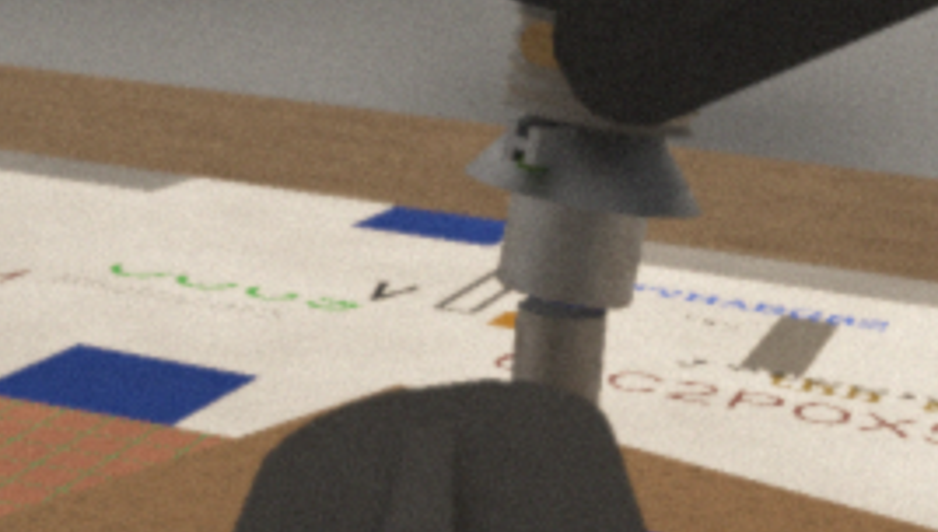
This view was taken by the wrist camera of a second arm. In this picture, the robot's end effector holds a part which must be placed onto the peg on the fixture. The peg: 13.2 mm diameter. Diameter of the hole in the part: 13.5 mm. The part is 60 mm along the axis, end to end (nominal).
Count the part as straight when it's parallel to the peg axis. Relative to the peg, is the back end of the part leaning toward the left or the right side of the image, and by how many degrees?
Toward the right side, 6 degrees

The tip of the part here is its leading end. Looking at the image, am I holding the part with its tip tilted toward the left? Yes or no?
Yes

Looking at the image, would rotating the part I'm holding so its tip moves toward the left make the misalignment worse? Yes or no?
Yes
